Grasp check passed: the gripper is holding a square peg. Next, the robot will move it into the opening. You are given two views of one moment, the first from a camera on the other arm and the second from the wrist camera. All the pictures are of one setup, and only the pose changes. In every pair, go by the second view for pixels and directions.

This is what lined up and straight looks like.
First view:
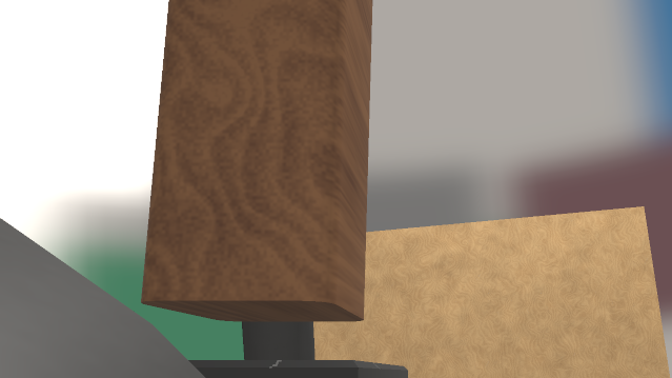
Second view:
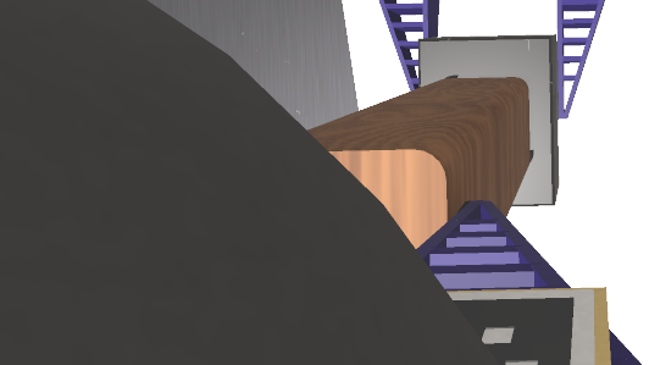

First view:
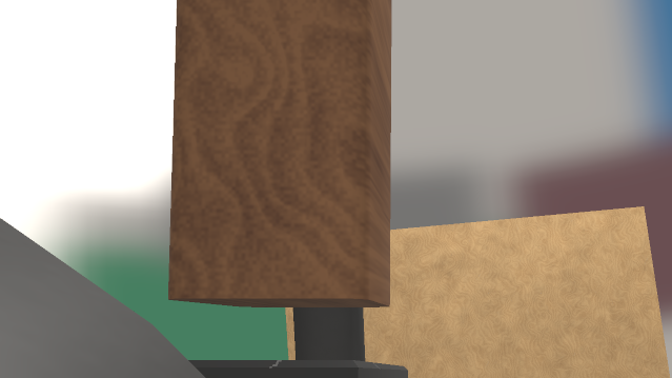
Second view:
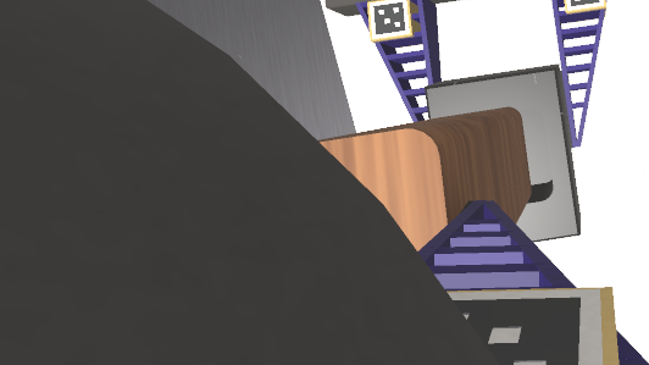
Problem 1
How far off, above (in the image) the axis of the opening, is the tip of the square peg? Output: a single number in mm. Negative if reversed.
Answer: 2.1
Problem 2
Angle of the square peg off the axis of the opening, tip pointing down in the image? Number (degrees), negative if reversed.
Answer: 5

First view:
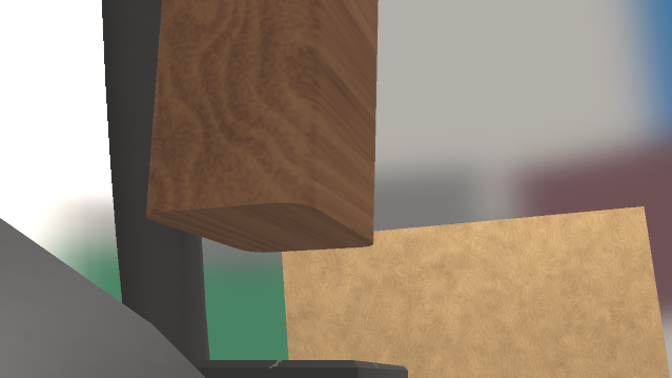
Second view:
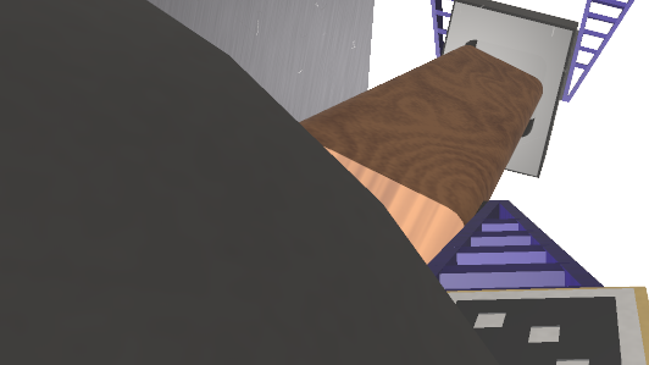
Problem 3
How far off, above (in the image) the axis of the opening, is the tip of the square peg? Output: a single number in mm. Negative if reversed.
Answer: 0.2
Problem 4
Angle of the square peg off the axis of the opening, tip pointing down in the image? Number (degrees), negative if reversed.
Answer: 1

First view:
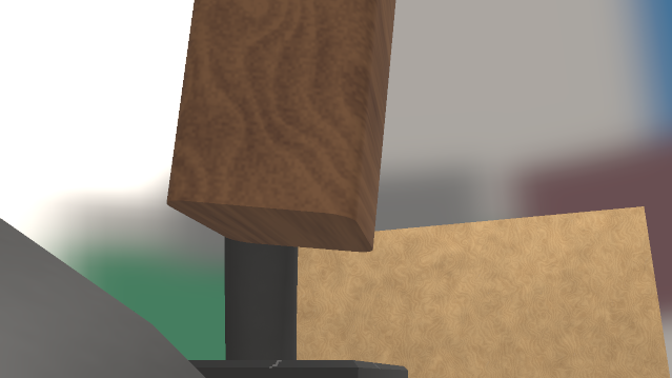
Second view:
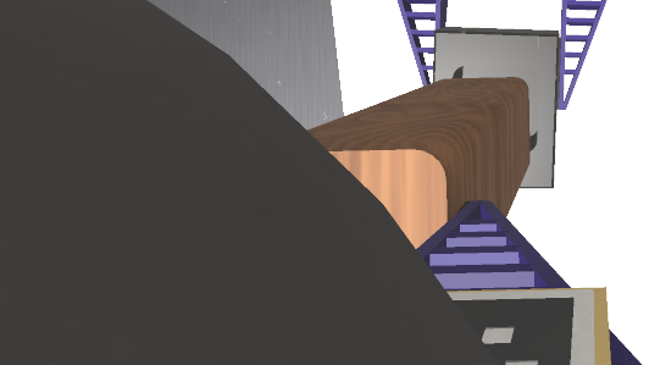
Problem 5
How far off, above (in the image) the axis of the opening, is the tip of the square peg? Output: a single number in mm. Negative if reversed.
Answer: -0.5
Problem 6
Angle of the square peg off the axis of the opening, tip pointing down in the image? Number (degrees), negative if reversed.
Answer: 2
